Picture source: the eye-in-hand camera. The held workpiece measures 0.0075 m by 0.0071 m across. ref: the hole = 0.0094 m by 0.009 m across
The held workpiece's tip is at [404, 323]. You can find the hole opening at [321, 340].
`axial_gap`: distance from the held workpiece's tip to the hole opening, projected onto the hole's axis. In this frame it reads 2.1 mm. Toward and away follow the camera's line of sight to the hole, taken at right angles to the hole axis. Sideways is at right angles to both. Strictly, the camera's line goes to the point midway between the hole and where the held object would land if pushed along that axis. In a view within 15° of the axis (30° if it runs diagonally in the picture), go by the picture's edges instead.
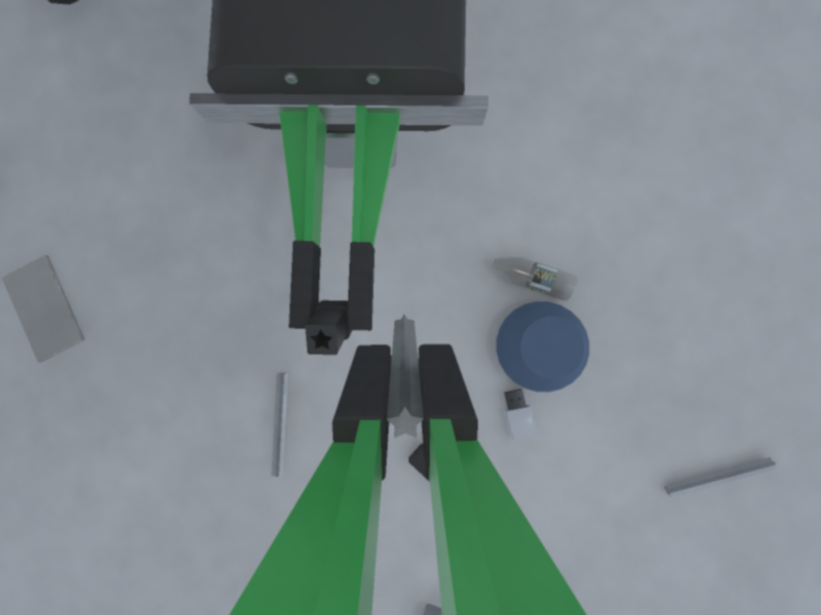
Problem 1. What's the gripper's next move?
Swing the held workpiece's tail end 5 degrees away from the camera, pivoting on its tip. Shift the held workpiece 27.4 mm left and 20.2 mm away from the camera. Then slide it straight in.
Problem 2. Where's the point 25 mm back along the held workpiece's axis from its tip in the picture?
[404, 346]
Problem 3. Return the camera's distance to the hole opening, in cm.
15.6 cm
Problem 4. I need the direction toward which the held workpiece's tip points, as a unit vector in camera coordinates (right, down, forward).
[-0.02, -0.25, 0.97]
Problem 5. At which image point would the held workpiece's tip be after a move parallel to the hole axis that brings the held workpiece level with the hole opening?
[404, 321]
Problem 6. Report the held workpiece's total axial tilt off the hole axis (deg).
6
